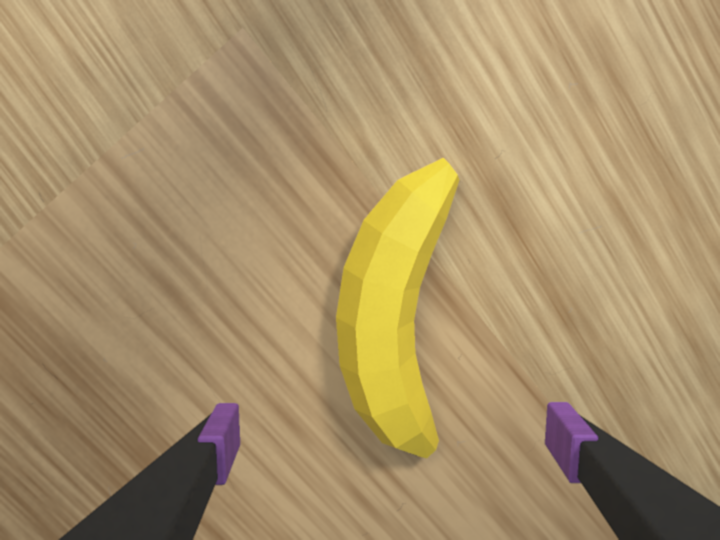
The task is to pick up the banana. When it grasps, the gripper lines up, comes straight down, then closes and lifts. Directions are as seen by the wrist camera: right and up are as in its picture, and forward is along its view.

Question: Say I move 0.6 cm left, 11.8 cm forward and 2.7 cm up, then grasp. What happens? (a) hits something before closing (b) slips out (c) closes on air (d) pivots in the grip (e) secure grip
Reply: e

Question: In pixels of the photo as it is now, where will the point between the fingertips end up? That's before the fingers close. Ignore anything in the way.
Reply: (364, 296)

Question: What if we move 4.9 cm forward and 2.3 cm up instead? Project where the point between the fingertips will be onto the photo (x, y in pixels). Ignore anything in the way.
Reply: (384, 319)

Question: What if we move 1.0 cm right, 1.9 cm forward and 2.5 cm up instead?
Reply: (425, 319)

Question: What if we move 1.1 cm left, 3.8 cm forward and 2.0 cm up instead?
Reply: (351, 331)

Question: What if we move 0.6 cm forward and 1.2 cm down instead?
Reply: (391, 461)
